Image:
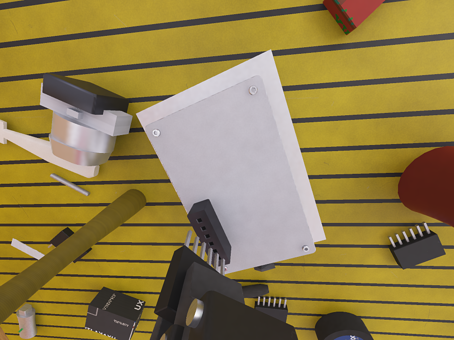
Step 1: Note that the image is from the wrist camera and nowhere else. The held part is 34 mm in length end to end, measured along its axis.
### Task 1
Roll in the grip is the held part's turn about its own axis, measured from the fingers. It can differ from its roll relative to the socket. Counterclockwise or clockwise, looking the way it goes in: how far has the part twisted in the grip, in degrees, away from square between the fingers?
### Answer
clockwise, 18 degrees
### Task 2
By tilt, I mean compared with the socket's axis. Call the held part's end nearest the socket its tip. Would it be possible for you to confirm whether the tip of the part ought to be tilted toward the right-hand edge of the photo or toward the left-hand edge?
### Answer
It ought to be tilted toward the right-hand edge.
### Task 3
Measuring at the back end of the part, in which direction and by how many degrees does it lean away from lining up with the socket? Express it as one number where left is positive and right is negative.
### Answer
-6°
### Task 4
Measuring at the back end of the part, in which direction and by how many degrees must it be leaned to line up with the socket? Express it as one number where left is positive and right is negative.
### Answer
+6°
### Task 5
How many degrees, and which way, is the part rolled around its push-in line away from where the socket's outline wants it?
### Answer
16° counterclockwise.
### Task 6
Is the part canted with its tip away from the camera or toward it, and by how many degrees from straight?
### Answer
Tip toward the camera, 7°
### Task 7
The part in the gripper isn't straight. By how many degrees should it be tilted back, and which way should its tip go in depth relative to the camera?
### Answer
7°, tip away from the camera
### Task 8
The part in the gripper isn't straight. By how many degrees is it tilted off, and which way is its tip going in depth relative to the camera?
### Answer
7°, tip toward the camera
